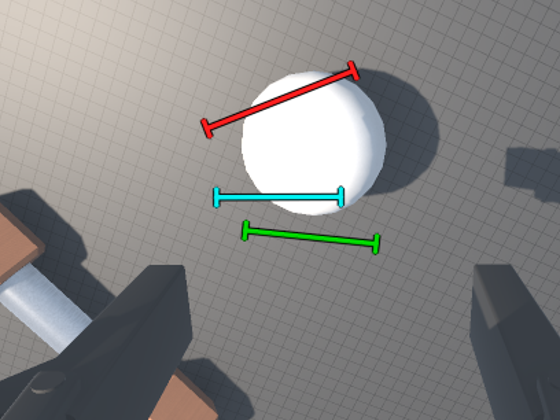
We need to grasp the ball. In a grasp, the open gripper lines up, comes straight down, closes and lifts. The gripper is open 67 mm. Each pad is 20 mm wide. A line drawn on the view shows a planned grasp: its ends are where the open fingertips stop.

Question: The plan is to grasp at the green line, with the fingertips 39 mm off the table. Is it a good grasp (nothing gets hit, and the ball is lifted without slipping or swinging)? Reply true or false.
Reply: false
